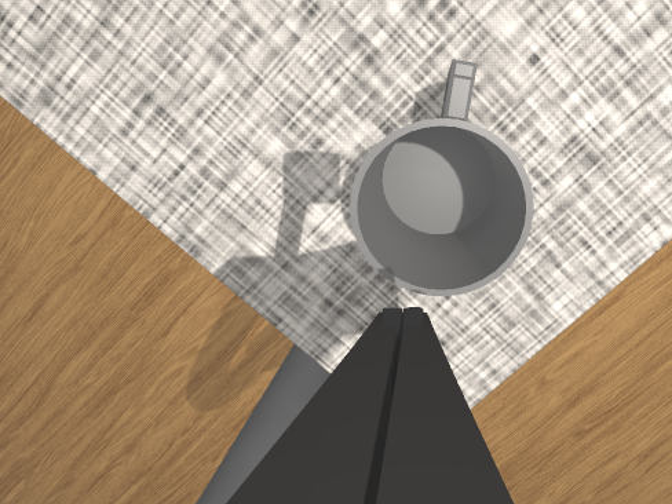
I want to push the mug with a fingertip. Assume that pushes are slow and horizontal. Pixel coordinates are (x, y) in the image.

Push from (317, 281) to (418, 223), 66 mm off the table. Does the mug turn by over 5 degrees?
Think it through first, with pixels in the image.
In the image, it goes mostly right.
The center of mass is at (440, 180). Projected to the push's height, it's at (442, 189).
The push's line passes below the center of mass.
Pushing right, below the center of mass, turns it counterclockwise.
Answer: Yes.
